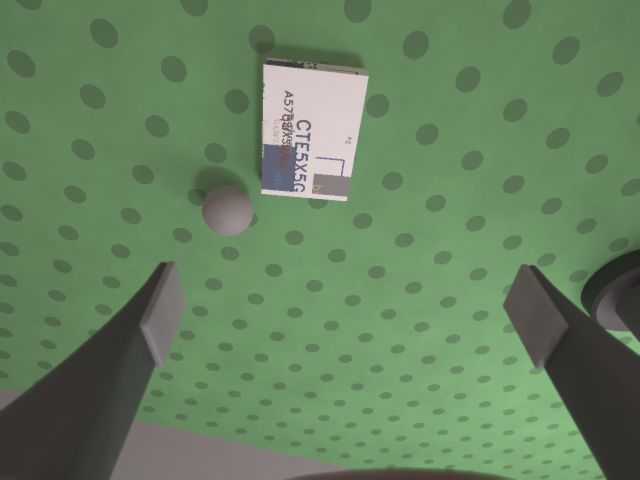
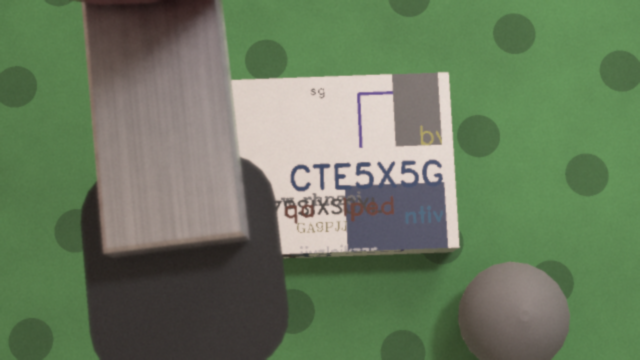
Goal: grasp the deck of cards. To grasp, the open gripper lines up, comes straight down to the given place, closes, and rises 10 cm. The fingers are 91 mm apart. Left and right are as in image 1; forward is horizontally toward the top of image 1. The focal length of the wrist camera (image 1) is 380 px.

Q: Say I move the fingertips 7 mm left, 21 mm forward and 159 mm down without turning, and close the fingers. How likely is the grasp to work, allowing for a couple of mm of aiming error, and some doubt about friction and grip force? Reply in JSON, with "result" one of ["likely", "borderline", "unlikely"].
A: {"result": "borderline"}
